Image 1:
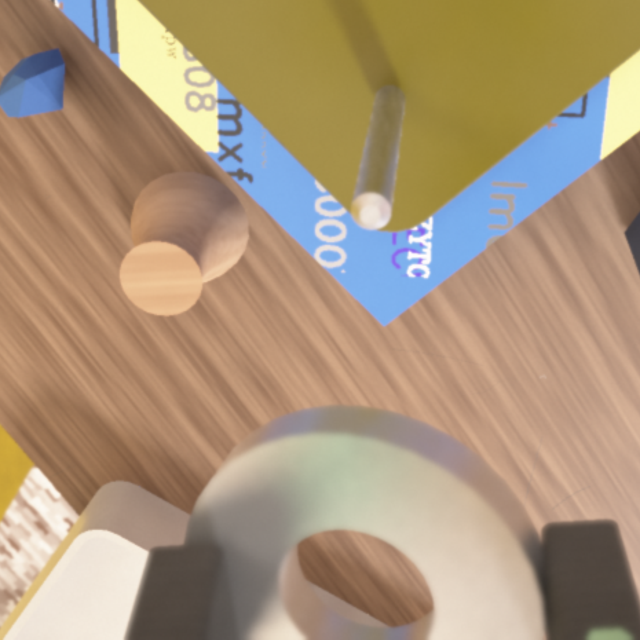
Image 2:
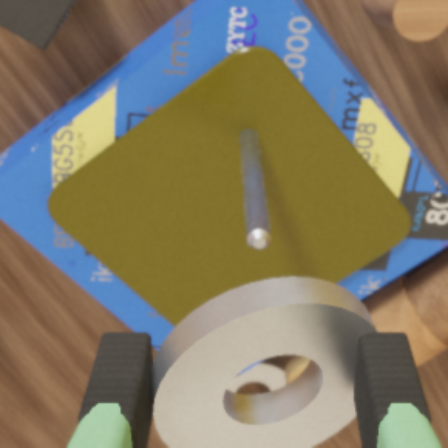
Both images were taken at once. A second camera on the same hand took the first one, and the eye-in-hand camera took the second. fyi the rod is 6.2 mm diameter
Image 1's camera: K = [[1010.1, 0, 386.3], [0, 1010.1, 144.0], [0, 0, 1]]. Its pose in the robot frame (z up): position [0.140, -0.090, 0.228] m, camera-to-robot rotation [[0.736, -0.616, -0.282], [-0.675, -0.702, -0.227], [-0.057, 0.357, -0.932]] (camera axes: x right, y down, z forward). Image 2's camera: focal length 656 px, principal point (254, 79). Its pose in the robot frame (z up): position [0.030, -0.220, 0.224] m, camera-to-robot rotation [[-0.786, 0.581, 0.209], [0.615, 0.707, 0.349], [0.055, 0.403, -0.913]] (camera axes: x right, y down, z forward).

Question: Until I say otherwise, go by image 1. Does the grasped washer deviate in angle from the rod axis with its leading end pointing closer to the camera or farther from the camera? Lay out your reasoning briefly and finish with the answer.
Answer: Leading end at (370, 562)
10 mm back along its center line: (343, 628)
If it were straight, that would be at (362, 637)
The difference has a component of 4.0 px closer to the camera
At about 7.56 px/mm, that's 4.0 / 7.56 = 0.5 mm
Its rear end leans asin(0.5 / 10) = 3° that way, so its leading end points farther from the camera
Final answer: farther
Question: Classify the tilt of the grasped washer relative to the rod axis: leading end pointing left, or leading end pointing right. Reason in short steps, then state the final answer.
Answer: Leading end at (370, 562)
10 mm back along its center line: (343, 628)
If it were straight, that would be at (362, 637)
The difference has a component of 19.9 px left
At about 9.98 px/mm, that's 19.9 / 9.98 = 2.0 mm
Its rear end leans asin(2.0 / 10) = 12° that way, so its leading end points right
Final answer: right
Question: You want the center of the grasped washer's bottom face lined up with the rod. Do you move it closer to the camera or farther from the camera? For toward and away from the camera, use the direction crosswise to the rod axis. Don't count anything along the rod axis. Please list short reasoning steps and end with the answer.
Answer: Image 1: leading end at (370, 562), rod at (370, 215)
Image 2: leading end at (264, 361), rod at (259, 243)
Let g be the gap along the axis, d the offset away from image 1's camera, and s the offset to the right in image 1
s ≈ 5.7 mm
In image 1 it looks 37.4 mm out along the axis: 0.43 g + 0.9 d - 0.04 s = 37.4
In image 2 it looks 19.4 mm out along the axis: 0.62 g - 0.76 d - 0.22 s = 19.4
Solving: g = 53.3 mm, d = 16.3 mm
Final answer: closer
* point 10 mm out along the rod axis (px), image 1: (365, 244)
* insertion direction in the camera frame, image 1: [0.06, -0.36, 0.93]
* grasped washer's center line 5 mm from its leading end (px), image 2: (272, 386)
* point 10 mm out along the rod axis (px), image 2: (261, 269)
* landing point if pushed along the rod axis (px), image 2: (249, 186)
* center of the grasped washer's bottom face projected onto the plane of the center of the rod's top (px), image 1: (394, 312)
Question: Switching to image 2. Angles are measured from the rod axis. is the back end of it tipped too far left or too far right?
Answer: right
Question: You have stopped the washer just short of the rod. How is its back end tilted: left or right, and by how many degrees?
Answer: Right, 10°
